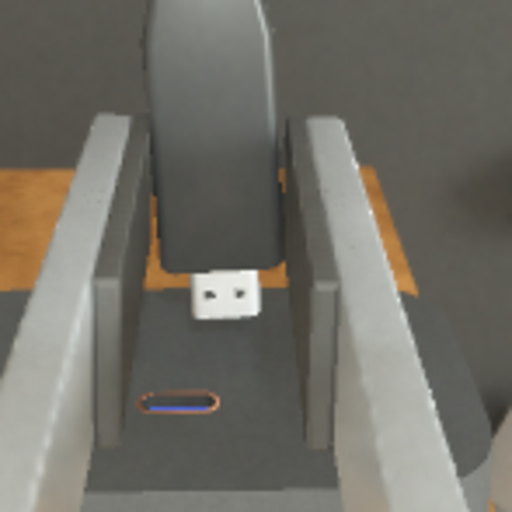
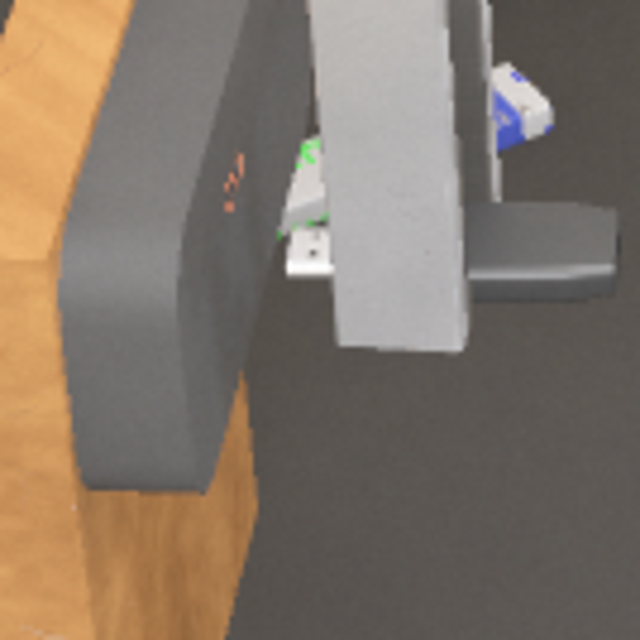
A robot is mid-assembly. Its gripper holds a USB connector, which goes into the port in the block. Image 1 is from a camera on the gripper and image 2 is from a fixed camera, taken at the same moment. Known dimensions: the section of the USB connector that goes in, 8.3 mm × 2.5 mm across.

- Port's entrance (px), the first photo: (178,402)
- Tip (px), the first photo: (226,313)
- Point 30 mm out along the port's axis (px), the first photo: (172,161)
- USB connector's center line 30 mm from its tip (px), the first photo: (210,78)
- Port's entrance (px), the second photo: (233,180)
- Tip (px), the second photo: (289,252)
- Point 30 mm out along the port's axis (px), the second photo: (470,189)
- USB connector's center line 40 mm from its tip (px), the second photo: (608,252)
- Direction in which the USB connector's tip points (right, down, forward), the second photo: [-1.00, 0.00, 0.04]
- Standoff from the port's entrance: 8 mm
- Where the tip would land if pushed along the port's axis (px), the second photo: (229,250)
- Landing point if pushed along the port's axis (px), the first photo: (227,369)
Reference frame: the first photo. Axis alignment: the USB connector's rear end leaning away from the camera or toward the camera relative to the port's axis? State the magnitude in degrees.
0°
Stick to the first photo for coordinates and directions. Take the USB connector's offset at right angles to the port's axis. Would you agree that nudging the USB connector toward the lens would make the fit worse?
No
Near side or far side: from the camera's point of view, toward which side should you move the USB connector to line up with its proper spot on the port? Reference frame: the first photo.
Near side
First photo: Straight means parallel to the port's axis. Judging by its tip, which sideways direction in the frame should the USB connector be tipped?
Left
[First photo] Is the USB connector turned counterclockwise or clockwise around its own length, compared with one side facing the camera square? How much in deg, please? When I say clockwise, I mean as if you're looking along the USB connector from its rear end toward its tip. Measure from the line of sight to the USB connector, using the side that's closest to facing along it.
Clockwise, 2°
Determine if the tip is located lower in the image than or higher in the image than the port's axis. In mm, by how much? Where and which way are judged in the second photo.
Lower, 9 mm
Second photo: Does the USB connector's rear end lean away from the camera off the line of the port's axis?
Yes
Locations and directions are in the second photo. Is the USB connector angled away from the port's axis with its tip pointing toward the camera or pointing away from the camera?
Toward
